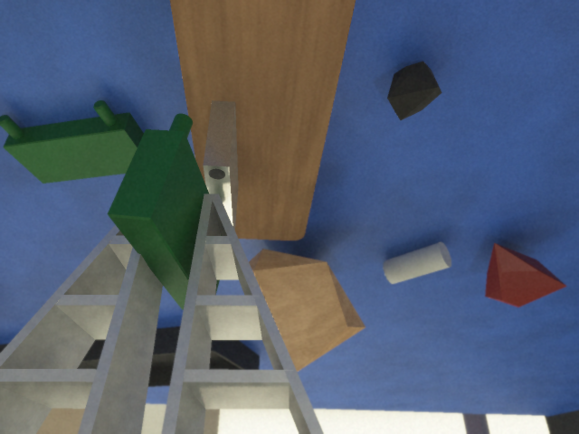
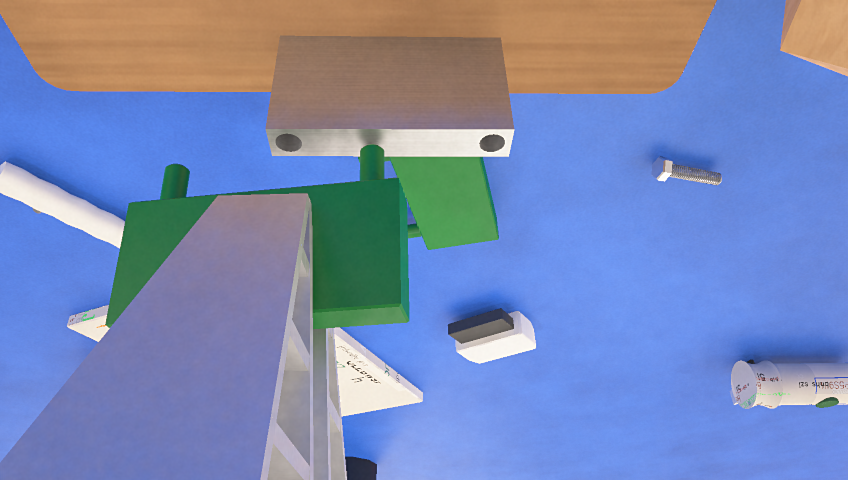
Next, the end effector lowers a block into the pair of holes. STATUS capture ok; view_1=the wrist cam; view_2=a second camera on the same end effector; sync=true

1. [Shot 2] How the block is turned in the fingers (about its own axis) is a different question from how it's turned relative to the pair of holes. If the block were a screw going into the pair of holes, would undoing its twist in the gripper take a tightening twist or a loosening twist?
It would take a tightening twist of 4.8 degrees.

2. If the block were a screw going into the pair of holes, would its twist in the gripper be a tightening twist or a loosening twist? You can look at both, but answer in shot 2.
It would be a loosening twist of 4.8 degrees.

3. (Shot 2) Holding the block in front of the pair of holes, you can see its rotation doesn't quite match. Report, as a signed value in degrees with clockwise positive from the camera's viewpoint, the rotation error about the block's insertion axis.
-9.4 degrees

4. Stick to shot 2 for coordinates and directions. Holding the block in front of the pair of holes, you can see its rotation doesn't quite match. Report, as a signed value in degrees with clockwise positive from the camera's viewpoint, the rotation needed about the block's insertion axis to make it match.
+9.4 degrees

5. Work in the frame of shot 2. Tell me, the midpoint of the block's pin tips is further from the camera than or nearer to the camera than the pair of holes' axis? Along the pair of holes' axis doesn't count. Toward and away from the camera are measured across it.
further

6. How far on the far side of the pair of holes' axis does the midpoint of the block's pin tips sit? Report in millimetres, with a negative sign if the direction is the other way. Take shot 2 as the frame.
6.4

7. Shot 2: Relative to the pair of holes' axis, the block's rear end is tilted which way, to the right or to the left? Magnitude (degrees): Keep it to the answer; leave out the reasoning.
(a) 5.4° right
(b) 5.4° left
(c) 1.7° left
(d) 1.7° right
d

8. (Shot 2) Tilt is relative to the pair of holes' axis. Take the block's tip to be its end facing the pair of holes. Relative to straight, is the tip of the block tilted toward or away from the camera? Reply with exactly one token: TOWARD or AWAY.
TOWARD

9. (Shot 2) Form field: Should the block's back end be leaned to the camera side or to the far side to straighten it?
The back end should be leaned 8.6° to the camera side.

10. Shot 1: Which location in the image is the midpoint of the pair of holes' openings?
(220, 210)

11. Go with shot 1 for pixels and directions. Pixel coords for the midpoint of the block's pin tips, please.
(203, 168)

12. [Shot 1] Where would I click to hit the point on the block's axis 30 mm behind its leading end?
(172, 263)

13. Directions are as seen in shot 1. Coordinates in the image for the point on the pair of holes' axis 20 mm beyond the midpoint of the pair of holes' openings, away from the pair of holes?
(215, 265)

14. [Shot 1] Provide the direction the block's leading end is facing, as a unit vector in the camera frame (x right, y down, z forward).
[0.15, -0.83, 0.53]

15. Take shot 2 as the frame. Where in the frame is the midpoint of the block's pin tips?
(273, 158)

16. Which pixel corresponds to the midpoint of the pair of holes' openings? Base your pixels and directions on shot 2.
(391, 143)

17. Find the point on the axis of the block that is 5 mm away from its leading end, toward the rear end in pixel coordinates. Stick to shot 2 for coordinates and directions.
(271, 181)

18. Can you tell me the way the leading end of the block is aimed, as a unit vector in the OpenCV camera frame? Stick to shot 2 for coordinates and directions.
[-0.03, -0.90, 0.43]

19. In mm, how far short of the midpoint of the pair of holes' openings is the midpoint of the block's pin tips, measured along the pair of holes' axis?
0.9 mm

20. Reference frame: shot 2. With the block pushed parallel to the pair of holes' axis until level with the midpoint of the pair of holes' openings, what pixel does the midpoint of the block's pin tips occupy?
(274, 155)

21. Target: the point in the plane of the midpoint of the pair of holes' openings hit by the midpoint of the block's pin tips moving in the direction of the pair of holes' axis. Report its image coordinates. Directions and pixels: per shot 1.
(204, 166)

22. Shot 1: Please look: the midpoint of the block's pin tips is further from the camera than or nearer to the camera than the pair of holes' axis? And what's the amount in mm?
nearer, 21.7 mm

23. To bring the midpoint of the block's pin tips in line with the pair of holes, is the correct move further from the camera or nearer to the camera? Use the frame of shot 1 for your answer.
further
